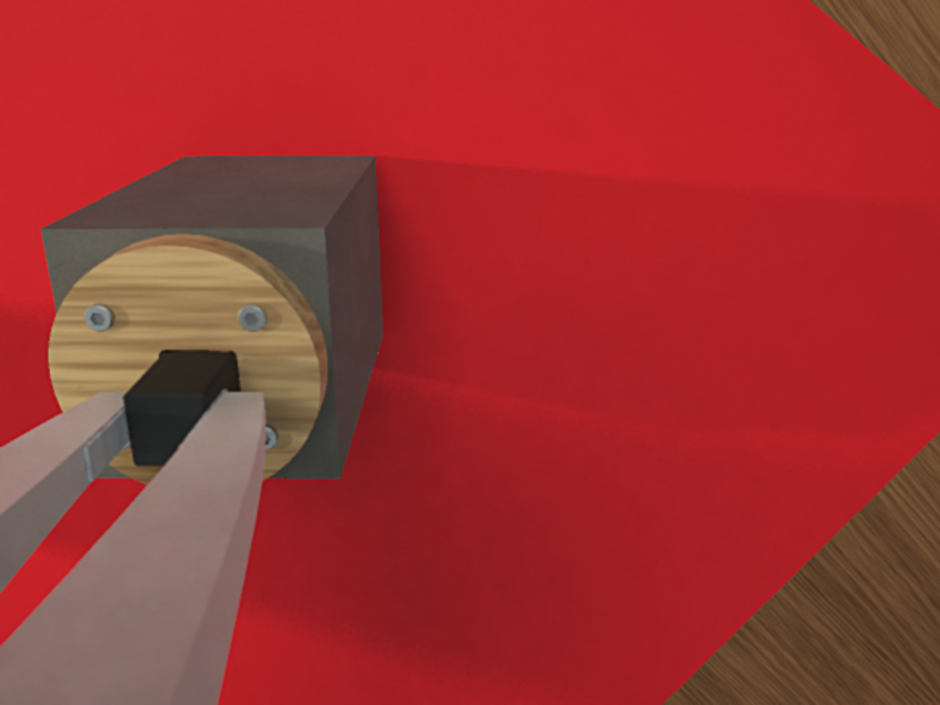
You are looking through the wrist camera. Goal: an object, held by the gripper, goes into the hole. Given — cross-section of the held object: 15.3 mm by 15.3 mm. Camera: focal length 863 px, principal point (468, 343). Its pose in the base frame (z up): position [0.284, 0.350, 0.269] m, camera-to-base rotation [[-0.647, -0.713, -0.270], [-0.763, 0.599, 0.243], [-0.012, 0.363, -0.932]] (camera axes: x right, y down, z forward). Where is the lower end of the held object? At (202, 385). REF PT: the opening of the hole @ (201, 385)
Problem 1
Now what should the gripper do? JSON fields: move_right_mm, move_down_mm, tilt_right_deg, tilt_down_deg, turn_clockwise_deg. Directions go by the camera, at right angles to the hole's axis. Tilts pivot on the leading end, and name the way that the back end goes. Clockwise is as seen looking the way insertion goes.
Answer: {"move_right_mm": -0.3, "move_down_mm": 0.3, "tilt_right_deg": 0, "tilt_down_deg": 0, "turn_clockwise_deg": 0}
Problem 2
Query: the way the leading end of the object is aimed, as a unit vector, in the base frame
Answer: [0.00, -0.01, -1.00]
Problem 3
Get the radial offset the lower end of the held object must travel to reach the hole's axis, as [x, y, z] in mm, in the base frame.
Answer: [0.0, 0.4, 0.0]
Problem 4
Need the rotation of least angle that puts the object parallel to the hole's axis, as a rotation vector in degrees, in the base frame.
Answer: [0, 0, 0]
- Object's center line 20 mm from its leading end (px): (170, 428)
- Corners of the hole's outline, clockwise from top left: (157, 349), (236, 349), (244, 421), (168, 420)
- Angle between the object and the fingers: 3°
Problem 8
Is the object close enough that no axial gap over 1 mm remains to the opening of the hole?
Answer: Yes
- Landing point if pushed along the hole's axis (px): (203, 384)
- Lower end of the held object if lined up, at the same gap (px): (201, 386)
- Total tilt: 0°
